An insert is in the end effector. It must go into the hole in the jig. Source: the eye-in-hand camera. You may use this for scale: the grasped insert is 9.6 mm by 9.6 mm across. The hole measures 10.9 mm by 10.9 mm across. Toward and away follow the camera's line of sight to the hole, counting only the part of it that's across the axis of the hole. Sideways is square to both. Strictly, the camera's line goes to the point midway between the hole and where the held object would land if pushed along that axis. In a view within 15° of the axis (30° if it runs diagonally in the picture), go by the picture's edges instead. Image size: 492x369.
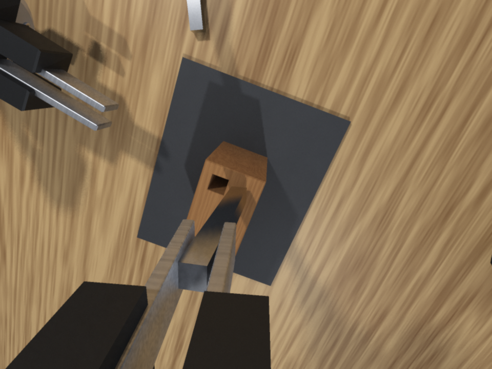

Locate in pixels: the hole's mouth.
(218,184)
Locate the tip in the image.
(238,194)
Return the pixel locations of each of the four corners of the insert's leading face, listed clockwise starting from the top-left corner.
(231,186), (247,187), (246,202), (230,201)
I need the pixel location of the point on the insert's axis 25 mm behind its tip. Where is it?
(230,208)
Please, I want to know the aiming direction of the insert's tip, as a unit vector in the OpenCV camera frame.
[0.15, -0.26, 0.95]
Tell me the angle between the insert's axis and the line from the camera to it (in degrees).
20
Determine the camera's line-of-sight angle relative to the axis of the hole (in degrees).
22
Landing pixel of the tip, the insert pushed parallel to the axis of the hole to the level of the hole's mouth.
(239,192)
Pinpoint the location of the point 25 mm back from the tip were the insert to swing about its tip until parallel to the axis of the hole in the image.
(233,211)
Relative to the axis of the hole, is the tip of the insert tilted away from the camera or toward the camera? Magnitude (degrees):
2° away
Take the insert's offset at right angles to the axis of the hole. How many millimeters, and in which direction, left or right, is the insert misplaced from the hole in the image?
14.2 mm, right
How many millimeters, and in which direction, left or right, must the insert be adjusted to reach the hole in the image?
14.2 mm, left
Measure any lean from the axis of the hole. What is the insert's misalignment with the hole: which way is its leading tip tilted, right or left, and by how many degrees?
Right, 4 degrees
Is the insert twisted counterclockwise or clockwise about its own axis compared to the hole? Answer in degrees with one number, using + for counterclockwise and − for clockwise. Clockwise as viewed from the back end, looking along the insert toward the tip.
17
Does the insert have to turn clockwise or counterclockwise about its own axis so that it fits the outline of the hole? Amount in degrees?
17° clockwise
